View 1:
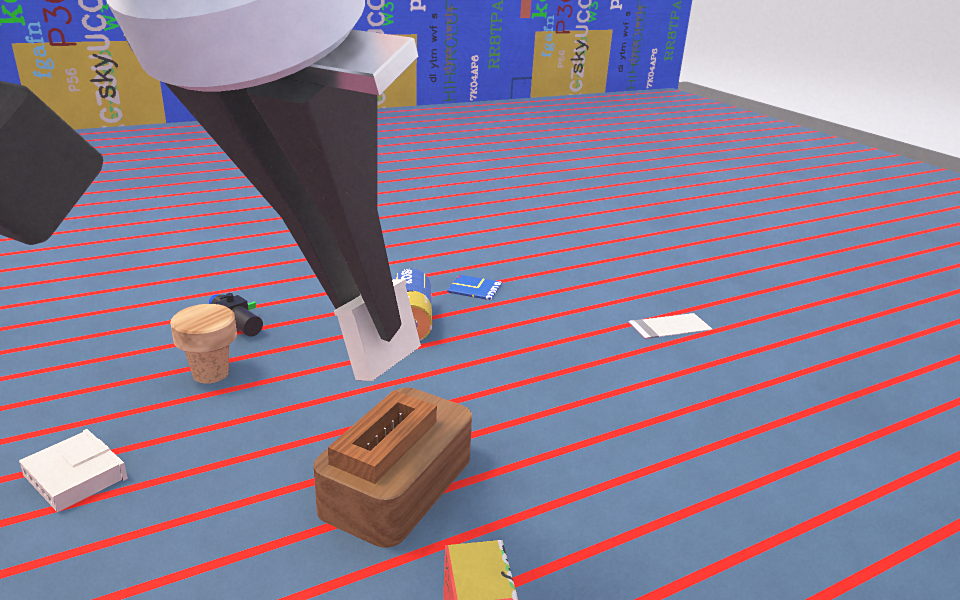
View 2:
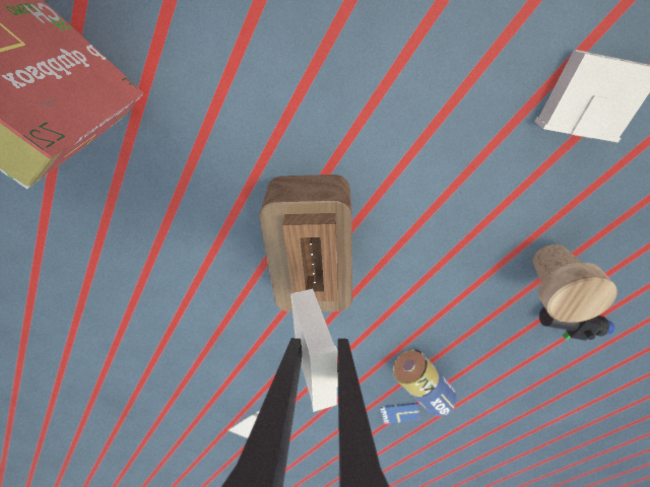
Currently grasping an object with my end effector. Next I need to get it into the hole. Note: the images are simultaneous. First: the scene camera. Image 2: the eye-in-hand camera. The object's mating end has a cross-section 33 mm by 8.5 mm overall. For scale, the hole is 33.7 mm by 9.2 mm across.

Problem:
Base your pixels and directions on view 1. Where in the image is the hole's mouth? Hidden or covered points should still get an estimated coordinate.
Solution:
(384, 425)

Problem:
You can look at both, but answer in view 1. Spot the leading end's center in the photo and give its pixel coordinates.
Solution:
(389, 362)

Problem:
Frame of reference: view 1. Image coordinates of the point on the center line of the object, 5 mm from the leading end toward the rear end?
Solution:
(386, 351)

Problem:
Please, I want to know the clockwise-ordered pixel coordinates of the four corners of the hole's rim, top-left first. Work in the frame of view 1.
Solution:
(351, 443), (397, 402), (415, 408), (370, 451)

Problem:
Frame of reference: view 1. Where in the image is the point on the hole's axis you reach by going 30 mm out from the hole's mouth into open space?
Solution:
(383, 365)

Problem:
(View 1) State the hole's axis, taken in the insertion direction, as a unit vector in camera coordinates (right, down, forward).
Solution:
[-0.05, 0.89, 0.46]

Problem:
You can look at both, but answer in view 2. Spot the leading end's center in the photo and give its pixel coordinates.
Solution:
(303, 319)

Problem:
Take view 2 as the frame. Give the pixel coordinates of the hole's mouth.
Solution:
(312, 266)

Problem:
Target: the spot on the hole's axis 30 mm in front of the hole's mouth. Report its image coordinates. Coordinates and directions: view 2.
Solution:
(308, 314)

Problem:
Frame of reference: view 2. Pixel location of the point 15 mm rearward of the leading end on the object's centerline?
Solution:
(313, 349)

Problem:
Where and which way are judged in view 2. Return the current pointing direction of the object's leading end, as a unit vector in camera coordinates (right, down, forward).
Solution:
[-0.29, -0.60, 0.75]

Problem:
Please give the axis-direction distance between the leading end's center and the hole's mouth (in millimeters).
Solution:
31

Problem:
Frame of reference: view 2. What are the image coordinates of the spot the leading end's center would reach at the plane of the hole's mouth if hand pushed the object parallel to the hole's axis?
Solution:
(308, 267)

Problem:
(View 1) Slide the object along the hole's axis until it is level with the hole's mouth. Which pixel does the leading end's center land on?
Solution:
(390, 425)

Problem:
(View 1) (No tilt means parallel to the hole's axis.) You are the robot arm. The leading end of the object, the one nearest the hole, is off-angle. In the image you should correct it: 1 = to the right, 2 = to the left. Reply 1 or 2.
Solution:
2

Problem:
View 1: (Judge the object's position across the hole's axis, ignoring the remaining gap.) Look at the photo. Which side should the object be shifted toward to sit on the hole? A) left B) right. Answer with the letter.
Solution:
A

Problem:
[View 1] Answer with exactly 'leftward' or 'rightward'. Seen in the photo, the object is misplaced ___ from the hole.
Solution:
rightward

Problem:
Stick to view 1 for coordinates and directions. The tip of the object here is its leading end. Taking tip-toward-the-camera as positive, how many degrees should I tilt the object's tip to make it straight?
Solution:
-12 degrees

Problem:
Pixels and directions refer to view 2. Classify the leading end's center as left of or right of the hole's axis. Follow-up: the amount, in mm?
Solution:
2 mm left

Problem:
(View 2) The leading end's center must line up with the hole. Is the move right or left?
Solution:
right
